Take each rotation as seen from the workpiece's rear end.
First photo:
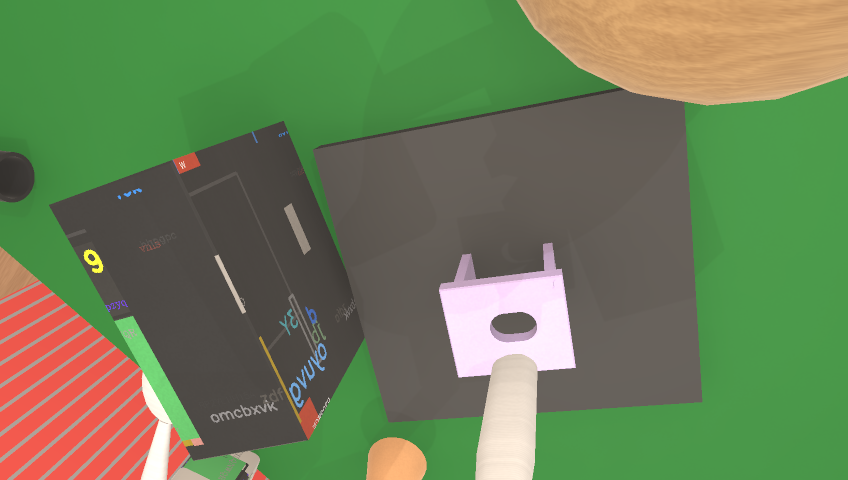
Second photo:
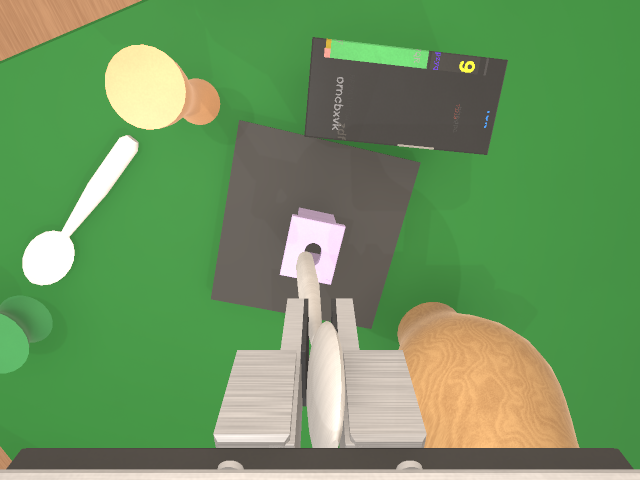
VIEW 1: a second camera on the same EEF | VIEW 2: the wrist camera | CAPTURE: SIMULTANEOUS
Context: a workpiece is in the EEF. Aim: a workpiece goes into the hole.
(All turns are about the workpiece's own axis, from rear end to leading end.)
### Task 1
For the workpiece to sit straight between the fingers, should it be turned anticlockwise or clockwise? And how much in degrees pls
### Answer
anticlockwise, 14 deg
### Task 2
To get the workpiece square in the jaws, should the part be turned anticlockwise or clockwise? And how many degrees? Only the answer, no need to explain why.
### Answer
anticlockwise, 14 deg
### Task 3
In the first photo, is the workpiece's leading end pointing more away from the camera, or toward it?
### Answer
away
